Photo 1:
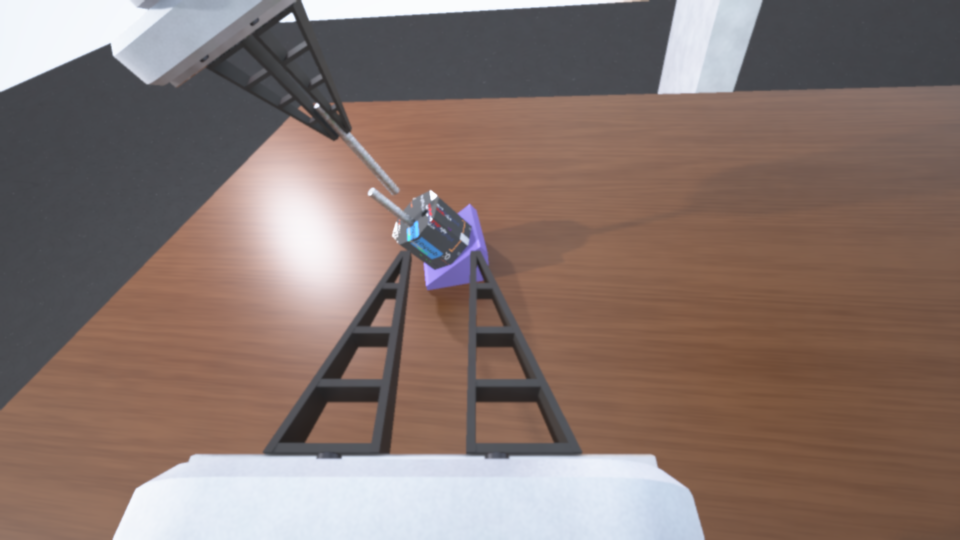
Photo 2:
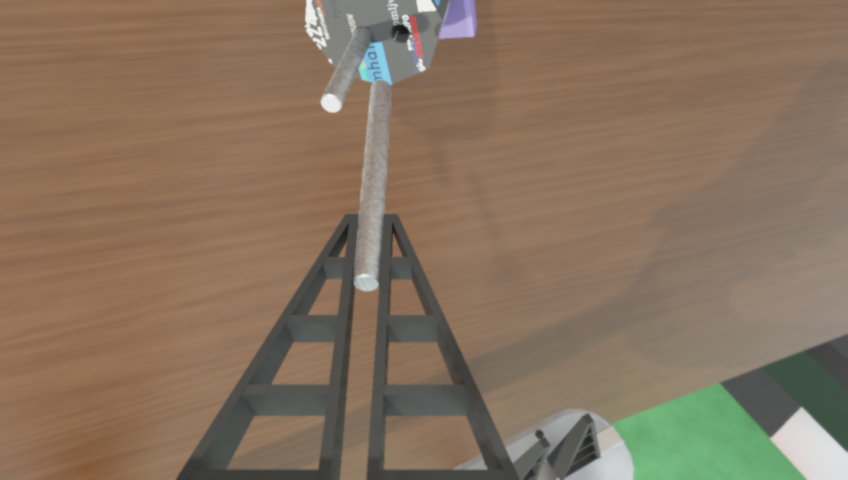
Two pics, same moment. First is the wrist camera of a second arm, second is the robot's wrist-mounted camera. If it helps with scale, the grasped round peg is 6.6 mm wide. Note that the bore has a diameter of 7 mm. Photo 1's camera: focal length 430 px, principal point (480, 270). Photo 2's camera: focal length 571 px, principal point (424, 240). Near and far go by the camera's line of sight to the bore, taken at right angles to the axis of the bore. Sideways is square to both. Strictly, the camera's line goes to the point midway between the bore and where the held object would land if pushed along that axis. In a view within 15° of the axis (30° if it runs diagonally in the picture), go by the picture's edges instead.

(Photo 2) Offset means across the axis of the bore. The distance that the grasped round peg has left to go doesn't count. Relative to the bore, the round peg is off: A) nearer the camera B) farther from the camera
B
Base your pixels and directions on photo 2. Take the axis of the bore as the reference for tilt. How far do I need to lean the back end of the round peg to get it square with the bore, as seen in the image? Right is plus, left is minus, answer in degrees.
-10°
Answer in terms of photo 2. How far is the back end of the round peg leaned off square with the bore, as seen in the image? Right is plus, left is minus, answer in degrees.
10°
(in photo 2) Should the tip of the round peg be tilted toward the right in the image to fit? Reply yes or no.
yes
